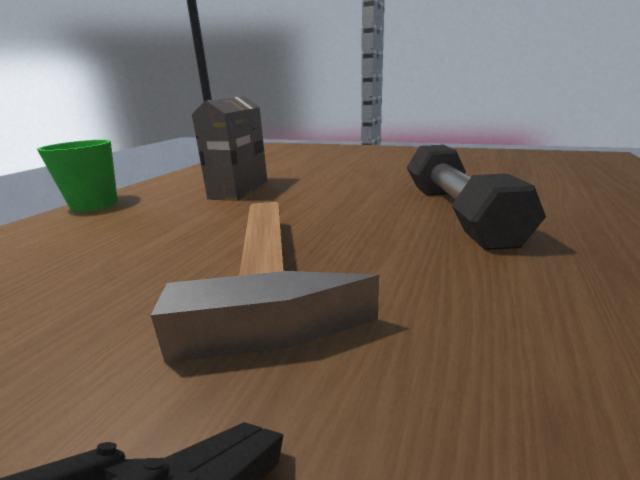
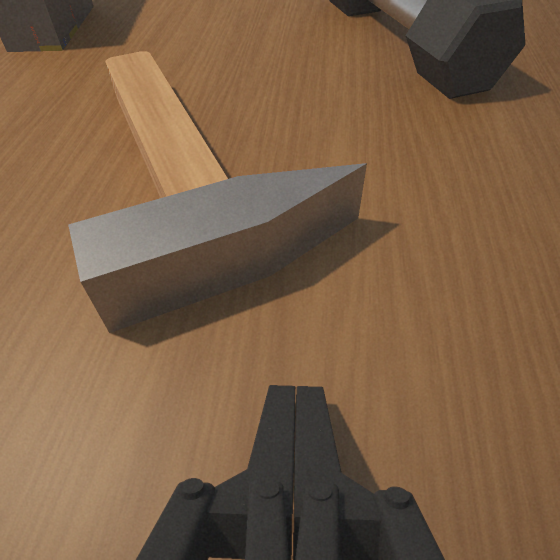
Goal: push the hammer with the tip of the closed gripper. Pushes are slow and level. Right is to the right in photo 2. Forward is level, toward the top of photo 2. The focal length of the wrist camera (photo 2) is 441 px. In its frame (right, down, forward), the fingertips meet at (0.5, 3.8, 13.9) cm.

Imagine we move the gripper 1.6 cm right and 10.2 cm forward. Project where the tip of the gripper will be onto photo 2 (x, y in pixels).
(325, 194)

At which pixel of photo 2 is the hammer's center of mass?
(205, 229)

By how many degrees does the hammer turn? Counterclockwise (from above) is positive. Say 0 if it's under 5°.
20
